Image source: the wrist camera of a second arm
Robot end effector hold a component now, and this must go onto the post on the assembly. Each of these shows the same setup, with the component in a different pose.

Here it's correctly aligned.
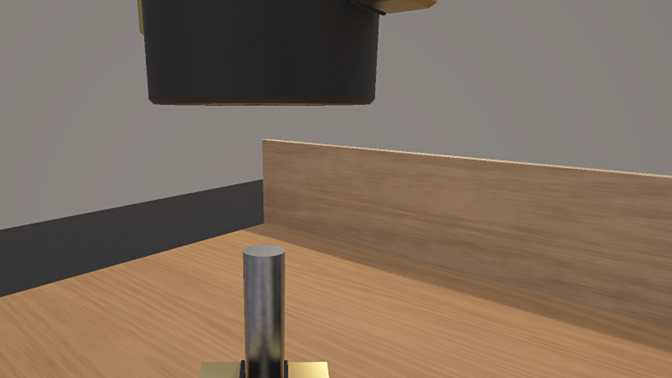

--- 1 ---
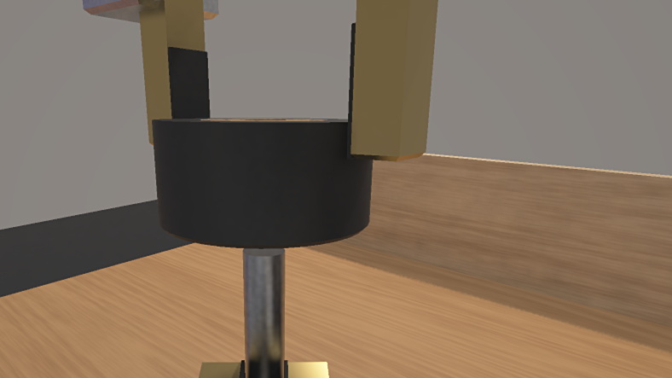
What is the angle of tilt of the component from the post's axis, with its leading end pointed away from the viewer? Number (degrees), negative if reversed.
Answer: 0
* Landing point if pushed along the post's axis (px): (265, 250)
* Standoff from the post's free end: 6 mm

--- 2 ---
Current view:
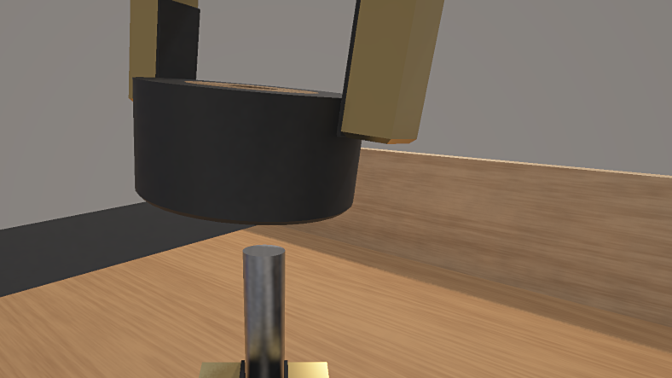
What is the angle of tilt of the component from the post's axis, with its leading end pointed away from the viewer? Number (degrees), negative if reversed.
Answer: 4
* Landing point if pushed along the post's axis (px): (247, 252)
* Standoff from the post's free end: 11 mm

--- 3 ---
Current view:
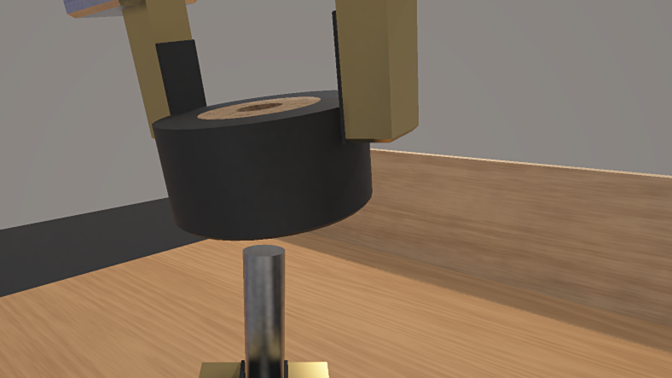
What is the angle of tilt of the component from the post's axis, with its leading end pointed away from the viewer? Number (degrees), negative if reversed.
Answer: 7
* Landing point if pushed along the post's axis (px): (272, 243)
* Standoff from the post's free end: 8 mm

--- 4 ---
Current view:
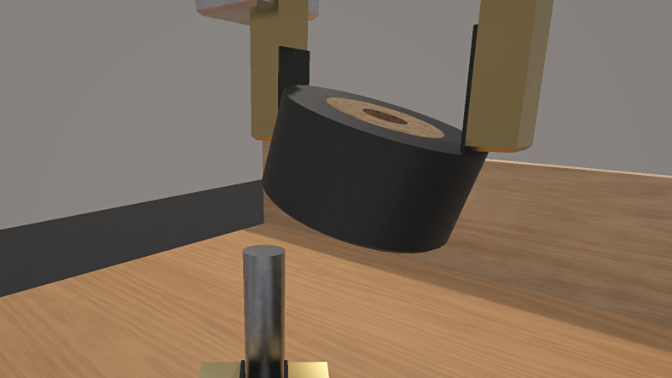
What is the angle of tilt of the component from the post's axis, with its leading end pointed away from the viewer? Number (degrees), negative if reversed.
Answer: 11
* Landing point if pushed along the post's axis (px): (352, 239)
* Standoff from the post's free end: 7 mm

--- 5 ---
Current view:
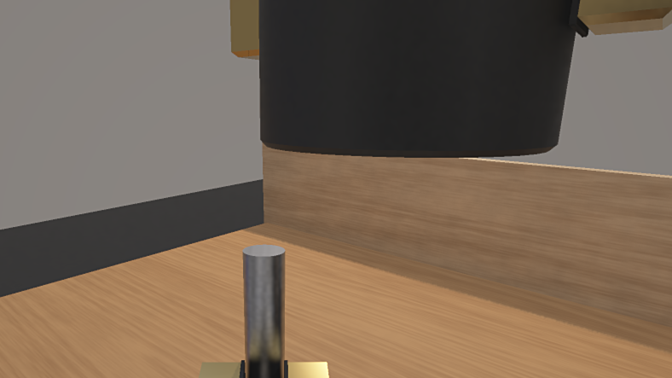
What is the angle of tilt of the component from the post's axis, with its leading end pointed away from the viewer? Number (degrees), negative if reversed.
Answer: 0
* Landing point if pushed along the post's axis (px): (388, 285)
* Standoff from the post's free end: 22 mm

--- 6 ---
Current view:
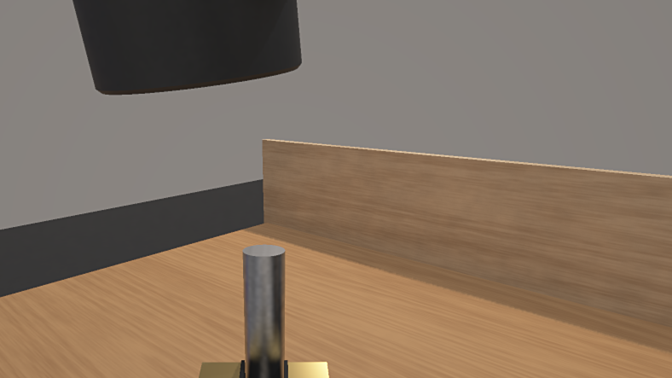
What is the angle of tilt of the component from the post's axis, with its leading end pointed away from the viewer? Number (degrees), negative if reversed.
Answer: 8
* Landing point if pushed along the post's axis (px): (208, 238)
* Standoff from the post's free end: 32 mm

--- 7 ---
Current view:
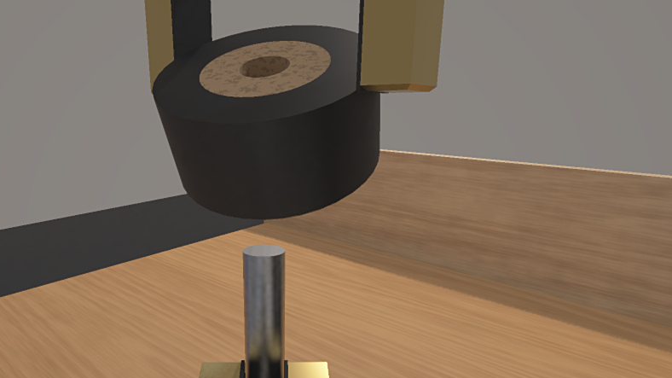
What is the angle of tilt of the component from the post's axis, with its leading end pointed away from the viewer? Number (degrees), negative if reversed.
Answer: 27
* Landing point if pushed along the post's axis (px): (279, 240)
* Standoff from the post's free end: 17 mm
